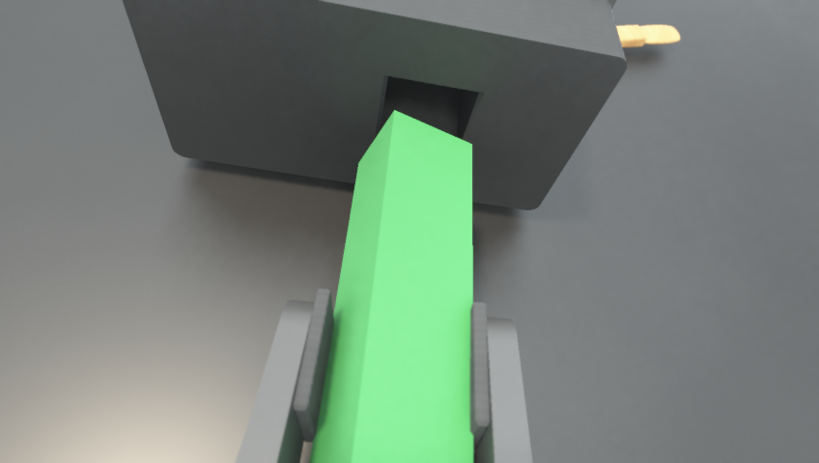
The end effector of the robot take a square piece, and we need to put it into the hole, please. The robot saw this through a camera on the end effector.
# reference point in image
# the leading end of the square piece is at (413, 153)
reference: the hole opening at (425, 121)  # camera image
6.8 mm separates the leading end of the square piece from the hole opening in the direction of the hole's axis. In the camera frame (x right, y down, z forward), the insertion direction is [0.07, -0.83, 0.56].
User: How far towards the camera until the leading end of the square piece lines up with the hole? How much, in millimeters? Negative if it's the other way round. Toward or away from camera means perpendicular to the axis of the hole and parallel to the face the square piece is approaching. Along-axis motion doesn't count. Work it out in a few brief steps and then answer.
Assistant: Leading end at (413, 153), hole at (425, 121)
Gap along the axis ≈ 6.8 mm
Pushed straight in, it lands at (415, 131)
Its miss has a component of 10.5 px further from the camera
Scale that way ≈ 3.37 px/mm
Offset = 10.5 / 3.37 = 3.1 mm
Answer: 3.1
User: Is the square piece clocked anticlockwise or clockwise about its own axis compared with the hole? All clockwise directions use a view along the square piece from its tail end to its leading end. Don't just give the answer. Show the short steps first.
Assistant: Across its leading end, its midline runs from (375, 138) to (449, 168)
Matched to the hole, that would run from (371, 147) to (454, 160)
So it's rolled about 18° clockwise
Answer: Clockwise
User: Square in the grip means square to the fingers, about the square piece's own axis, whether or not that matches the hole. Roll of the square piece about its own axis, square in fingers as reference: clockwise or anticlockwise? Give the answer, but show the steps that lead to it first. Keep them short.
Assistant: Across its leading end, its midline runs from (375, 138) to (449, 168)
Square in the fingers, that would run from (371, 150) to (455, 157)
So it's rolled about 25° clockwise
Answer: Clockwise
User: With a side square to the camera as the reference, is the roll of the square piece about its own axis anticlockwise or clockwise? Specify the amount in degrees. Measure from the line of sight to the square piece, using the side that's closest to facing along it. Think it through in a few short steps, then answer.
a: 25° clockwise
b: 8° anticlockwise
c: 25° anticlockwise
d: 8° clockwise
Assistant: Across its leading end, its midline runs from (375, 138) to (449, 168)
Square to the camera, that would run from (371, 150) to (455, 157)
So it's rolled about 25° clockwise
Answer: a
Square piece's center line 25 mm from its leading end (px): (405, 253)
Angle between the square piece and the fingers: 6°
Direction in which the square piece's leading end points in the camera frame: [0.07, -0.83, 0.56]
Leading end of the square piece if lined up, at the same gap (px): (423, 144)
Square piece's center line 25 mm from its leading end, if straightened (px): (405, 253)
